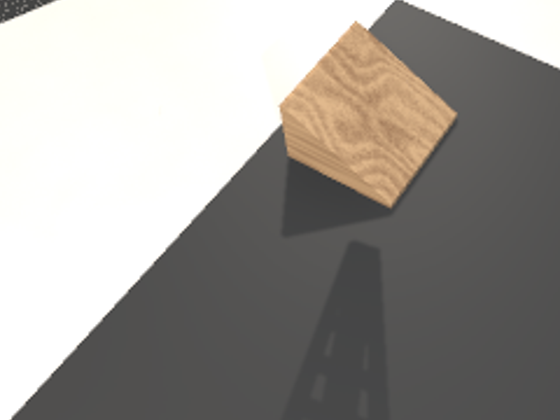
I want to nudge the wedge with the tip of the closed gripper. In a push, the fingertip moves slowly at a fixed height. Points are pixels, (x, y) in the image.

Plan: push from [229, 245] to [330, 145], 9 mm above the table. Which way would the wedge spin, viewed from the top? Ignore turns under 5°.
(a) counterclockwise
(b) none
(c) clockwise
b
